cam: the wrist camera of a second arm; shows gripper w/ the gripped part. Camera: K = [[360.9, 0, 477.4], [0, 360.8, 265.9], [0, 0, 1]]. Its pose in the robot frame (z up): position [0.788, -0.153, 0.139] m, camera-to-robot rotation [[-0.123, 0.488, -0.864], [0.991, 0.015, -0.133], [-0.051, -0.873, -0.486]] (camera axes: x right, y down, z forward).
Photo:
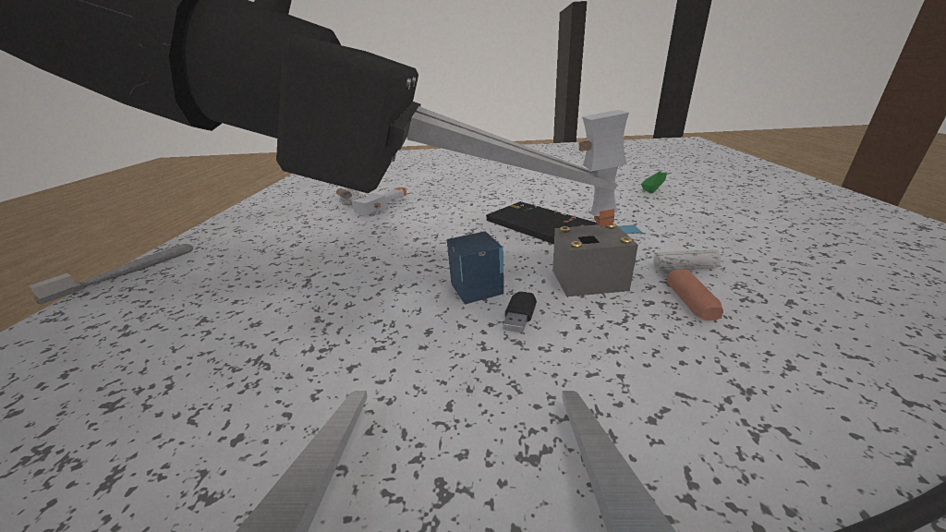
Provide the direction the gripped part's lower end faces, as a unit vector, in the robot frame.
[-0.03, 0.11, -0.99]

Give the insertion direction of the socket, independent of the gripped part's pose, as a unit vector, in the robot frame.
[0.00, 0.00, -1.00]

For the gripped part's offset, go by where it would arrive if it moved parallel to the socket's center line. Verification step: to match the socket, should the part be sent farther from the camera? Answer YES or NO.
NO

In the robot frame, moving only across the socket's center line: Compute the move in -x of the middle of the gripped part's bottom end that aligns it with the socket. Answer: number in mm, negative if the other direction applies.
-6.6

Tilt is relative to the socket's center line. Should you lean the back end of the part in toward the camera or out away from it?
away

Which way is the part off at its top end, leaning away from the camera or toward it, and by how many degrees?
Toward the camera, 3.0°

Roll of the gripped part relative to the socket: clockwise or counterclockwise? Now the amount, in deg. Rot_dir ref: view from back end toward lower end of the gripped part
Can't tell exactly from this view: probably between 8.0° clockwise and 22.0° counterclockwise. I'd look again from closer, or from another side.

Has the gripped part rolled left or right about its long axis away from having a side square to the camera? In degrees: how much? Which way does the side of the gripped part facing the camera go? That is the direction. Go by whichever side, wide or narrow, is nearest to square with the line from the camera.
Hard to tell from this view: probably between 6.0° right and 36.0° right. I'd look again from closer, or from another side.

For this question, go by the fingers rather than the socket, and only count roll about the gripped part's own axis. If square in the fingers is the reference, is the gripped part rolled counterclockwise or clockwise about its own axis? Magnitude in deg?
Hard to tell from this view: somewhere between 23.0° clockwise and 7.0° counterclockwise. A closer look or another angle would help.

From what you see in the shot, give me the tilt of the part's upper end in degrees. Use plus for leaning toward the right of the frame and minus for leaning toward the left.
-5.9°

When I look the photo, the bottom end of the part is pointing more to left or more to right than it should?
right
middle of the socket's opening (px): (588, 239)
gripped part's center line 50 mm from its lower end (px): (604, 146)
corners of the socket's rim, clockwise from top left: (577, 237), (593, 235), (600, 242), (582, 244)
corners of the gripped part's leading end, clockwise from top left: (596, 222), (607, 220), (611, 225), (600, 227)
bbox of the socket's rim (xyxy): [577, 235, 600, 244]
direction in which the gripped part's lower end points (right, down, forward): [0.17, 0.85, 0.49]
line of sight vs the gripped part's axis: 64.9°
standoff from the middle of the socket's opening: 8.5 mm
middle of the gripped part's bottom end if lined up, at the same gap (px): (589, 227)
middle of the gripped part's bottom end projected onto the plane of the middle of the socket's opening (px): (602, 235)
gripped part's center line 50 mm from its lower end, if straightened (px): (614, 145)
